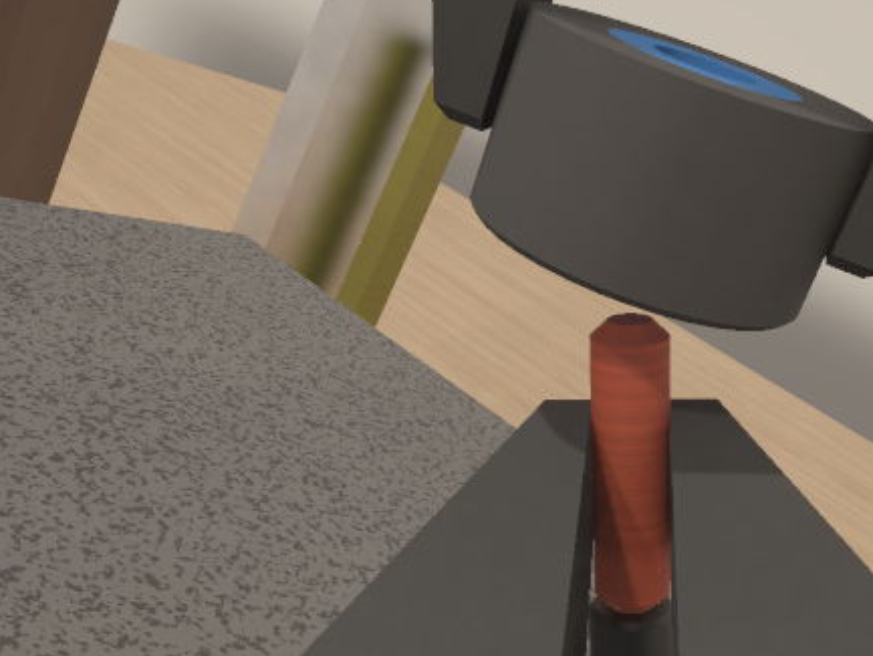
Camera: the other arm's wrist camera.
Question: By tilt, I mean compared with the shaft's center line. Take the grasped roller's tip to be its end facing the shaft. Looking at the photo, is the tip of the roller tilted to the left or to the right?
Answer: To the left.
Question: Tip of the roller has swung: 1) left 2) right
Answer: 1
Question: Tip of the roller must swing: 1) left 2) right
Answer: 2
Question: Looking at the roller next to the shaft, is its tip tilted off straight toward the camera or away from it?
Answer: Its tip is tilted off away from the camera.
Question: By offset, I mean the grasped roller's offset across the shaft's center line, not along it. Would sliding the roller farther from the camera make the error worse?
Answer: Yes
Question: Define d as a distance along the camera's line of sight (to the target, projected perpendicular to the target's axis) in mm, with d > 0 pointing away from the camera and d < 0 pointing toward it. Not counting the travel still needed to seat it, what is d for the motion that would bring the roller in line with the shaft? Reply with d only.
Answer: -2
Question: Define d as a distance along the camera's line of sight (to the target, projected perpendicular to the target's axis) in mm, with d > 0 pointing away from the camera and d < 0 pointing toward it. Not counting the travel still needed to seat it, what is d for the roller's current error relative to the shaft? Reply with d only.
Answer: 2
